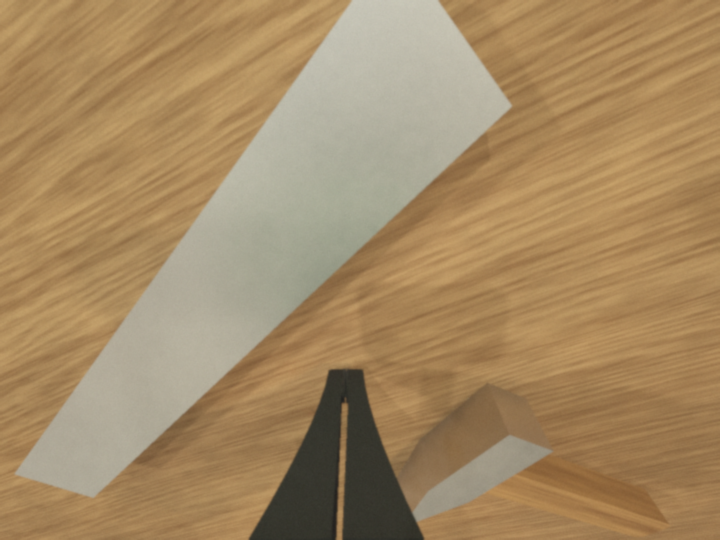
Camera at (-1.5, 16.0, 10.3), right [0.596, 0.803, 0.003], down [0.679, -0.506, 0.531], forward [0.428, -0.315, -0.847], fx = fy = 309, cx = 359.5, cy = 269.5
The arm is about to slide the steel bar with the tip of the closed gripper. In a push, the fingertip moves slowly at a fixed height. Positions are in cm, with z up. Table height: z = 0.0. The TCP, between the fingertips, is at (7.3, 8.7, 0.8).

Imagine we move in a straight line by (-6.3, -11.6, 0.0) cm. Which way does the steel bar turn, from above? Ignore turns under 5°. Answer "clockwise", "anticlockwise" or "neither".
clockwise
